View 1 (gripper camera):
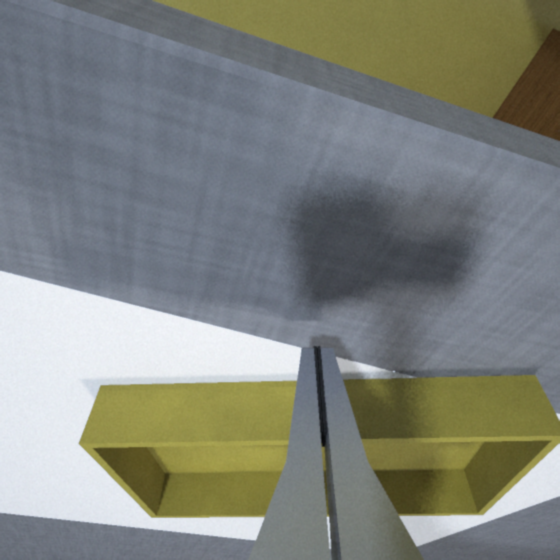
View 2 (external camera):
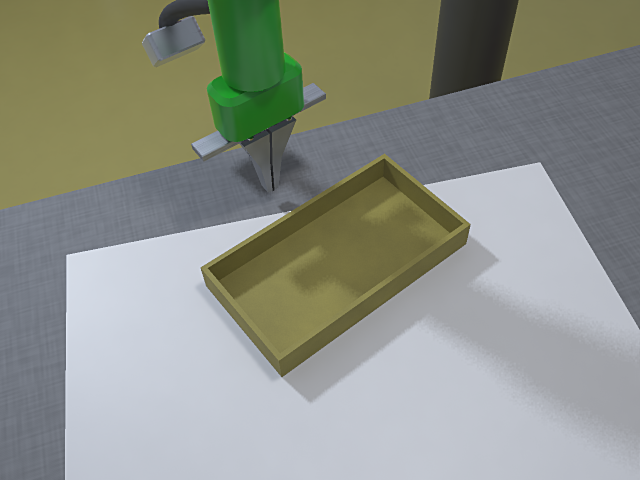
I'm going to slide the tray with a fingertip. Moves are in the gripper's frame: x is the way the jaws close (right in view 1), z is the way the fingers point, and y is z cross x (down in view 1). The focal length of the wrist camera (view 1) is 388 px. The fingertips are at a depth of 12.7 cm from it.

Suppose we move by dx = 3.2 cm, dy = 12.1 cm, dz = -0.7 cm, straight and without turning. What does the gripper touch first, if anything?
The tray

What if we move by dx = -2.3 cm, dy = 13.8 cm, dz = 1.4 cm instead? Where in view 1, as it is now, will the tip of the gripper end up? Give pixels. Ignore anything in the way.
[265, 468]
